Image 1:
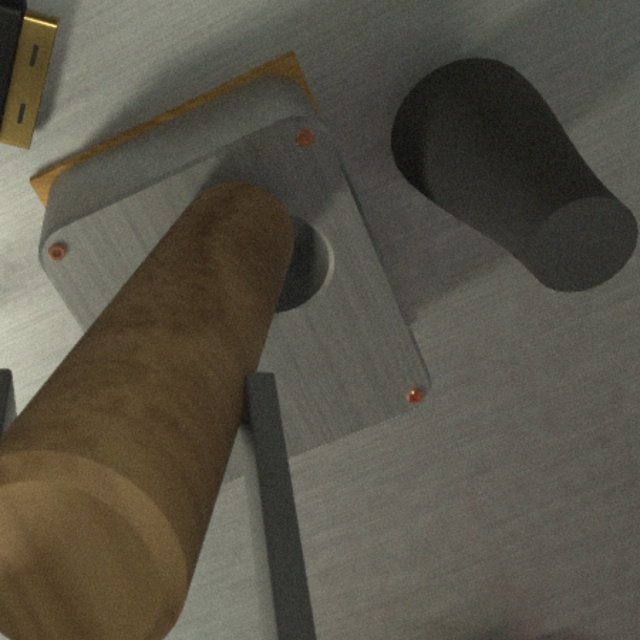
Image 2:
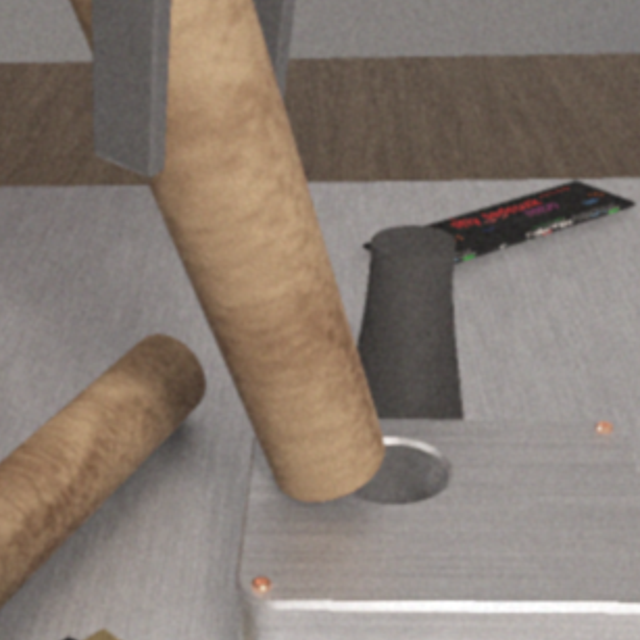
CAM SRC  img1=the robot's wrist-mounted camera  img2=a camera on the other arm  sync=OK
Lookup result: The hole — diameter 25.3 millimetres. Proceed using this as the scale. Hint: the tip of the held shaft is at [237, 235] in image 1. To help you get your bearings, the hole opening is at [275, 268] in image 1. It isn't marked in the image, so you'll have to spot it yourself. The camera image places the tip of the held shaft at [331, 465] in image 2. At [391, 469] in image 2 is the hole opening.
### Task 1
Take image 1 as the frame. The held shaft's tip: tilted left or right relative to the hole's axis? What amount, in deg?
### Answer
12° right
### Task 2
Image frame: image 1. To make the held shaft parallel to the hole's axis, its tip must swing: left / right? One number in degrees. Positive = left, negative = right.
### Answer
+12
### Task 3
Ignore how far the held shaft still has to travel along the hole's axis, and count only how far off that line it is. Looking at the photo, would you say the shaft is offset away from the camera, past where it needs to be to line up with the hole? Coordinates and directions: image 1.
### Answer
No
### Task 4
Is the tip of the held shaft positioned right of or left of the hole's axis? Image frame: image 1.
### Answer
Left
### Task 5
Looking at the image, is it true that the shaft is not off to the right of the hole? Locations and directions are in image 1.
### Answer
Yes
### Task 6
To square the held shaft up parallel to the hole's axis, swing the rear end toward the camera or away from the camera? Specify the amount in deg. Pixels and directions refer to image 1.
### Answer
14° away
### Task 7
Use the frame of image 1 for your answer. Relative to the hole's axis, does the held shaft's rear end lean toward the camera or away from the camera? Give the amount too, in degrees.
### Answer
14° toward
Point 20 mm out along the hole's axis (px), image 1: [290, 315]
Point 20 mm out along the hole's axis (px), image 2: [396, 386]
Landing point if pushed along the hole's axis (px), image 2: [331, 479]
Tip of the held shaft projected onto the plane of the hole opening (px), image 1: [235, 228]
